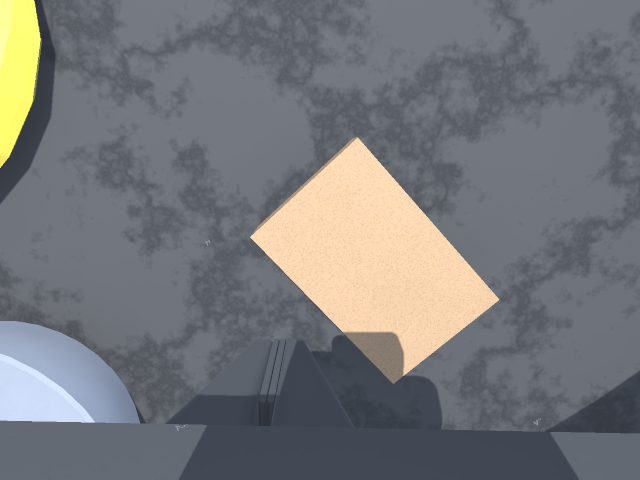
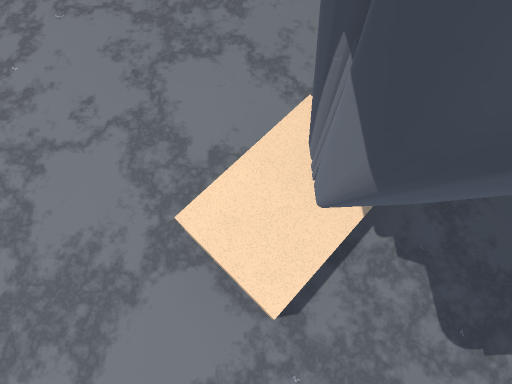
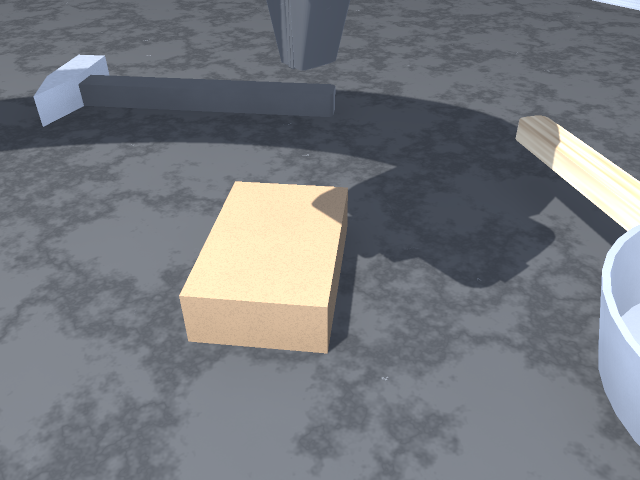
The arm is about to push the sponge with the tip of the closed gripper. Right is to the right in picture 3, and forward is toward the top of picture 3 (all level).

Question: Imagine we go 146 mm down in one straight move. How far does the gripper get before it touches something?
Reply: About 104 mm
